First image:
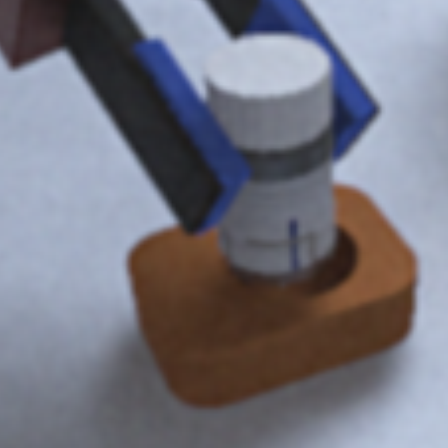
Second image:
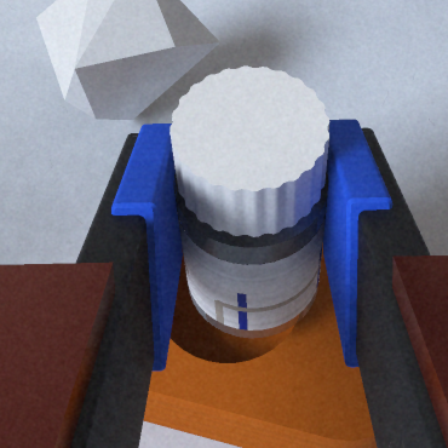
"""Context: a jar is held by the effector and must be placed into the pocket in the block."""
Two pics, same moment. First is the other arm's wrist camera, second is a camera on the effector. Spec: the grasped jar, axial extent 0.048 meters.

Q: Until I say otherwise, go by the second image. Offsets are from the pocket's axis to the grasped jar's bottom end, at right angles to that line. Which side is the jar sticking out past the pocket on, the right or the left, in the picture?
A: right
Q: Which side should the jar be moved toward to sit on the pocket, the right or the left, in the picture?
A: left
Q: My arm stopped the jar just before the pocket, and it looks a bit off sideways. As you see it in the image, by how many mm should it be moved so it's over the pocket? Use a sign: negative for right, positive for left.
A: +4.8 mm
